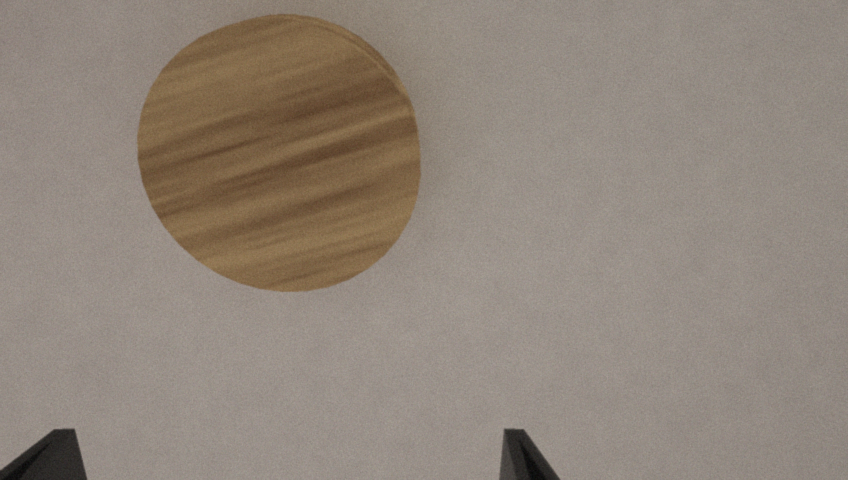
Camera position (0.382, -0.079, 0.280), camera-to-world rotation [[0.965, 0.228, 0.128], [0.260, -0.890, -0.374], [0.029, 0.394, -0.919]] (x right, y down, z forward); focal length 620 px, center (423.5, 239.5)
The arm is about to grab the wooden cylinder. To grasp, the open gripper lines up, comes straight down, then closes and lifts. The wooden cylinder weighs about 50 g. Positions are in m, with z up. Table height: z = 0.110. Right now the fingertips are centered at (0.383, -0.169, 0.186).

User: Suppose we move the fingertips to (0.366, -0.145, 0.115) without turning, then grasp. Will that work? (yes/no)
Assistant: yes

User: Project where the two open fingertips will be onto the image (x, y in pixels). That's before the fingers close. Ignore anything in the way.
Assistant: (146, 200) and (434, 204)

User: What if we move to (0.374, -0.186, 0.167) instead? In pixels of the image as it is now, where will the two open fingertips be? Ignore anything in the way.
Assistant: (76, 449) and (427, 448)

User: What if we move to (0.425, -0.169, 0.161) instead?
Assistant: (318, 416) and (651, 416)
